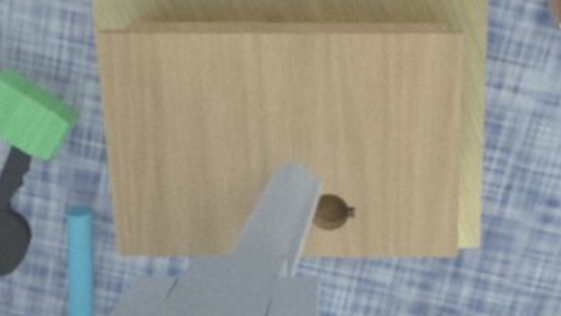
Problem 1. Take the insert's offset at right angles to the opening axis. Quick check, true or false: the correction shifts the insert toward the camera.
False

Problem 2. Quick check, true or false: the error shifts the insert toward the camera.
True

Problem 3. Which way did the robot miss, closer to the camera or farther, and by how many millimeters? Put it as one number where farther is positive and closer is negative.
-22.0 mm

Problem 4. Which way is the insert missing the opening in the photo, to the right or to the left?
It's missing it to the left.

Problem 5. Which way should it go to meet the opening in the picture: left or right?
Right

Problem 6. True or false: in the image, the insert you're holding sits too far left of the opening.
True

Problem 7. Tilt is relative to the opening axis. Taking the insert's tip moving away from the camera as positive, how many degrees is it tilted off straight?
7.0°

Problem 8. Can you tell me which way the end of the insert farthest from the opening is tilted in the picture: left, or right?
Left
